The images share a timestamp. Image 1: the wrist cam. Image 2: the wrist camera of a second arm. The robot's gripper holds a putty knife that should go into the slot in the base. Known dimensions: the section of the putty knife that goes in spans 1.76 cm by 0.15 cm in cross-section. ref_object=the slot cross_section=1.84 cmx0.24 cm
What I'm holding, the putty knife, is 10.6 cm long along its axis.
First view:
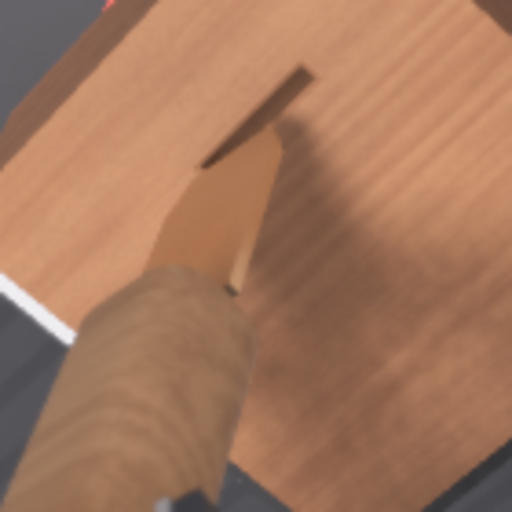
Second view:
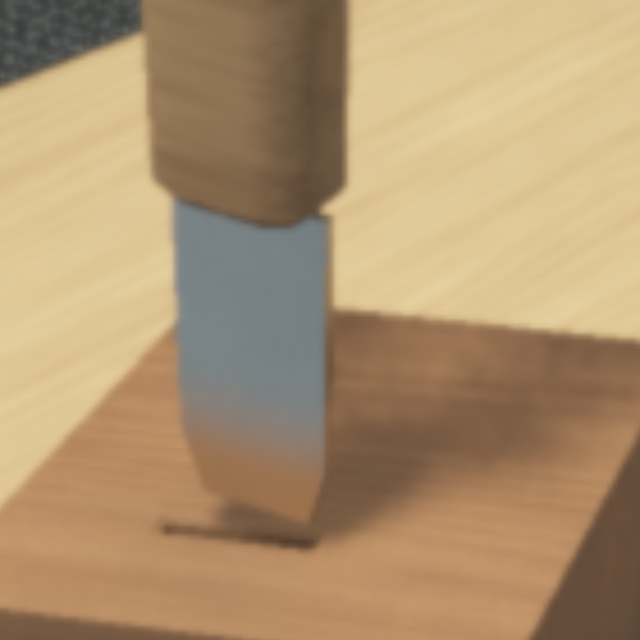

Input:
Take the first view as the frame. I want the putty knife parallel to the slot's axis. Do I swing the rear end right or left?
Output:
right

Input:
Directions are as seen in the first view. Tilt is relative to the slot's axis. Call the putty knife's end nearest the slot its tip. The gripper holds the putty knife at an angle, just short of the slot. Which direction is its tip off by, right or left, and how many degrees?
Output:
Right, 5.2 degrees

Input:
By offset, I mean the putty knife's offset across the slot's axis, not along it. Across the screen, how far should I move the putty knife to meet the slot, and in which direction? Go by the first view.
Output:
2.2 mm to the right

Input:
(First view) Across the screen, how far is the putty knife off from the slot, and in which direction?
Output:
2.2 mm to the left

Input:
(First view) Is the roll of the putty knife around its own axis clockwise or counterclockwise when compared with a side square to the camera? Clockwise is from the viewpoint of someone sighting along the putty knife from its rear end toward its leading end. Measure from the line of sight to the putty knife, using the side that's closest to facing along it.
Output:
clockwise

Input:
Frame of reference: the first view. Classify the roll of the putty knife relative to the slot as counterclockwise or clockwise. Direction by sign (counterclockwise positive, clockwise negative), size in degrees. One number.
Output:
-7.0

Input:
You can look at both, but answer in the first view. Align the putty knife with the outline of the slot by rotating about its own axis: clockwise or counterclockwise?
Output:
counterclockwise

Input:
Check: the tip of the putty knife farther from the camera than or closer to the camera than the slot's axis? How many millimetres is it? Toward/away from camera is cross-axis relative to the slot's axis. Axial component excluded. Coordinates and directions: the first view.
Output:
farther, 2.4 mm

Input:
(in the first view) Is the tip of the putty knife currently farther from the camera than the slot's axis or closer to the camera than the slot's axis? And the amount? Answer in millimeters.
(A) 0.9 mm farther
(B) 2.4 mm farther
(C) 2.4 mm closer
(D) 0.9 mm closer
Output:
B

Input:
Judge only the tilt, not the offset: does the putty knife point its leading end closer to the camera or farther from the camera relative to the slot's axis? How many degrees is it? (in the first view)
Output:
closer, 6.2 degrees

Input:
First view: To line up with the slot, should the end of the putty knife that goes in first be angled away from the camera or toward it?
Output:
away

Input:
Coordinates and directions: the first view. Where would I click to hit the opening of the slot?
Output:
[256, 125]

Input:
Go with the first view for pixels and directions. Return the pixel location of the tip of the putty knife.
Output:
[233, 154]

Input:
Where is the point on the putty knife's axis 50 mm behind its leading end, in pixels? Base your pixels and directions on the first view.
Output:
[148, 393]

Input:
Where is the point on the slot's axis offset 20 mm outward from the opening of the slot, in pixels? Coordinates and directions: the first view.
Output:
[247, 191]

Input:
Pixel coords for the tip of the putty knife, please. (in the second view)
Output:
[257, 505]

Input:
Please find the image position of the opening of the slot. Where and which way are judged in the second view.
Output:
[238, 532]

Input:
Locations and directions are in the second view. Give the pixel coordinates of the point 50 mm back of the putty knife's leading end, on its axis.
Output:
[248, 90]

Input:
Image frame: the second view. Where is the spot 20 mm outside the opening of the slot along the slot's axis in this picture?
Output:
[209, 377]

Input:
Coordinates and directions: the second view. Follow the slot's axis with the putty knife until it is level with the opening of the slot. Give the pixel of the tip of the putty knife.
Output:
[263, 538]

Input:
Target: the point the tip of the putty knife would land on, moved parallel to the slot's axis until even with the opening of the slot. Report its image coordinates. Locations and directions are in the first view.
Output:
[235, 140]

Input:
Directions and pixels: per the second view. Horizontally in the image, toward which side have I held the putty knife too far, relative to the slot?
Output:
The right.

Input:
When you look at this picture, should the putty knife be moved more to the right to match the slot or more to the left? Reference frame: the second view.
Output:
left
